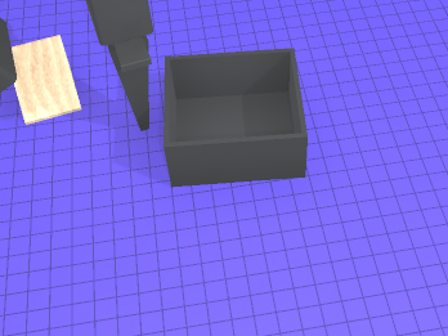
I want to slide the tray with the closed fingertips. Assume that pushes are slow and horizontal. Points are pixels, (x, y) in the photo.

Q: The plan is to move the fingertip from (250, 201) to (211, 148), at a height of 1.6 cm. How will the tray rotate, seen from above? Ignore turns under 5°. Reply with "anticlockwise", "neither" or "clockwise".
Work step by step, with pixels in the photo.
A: In the photo, it goes mostly up.
The center of mass is at (234, 120).
The push's line passes left of the center of mass.
Pushing up, left of the center of mass, turns it clockwise.
Answer: clockwise
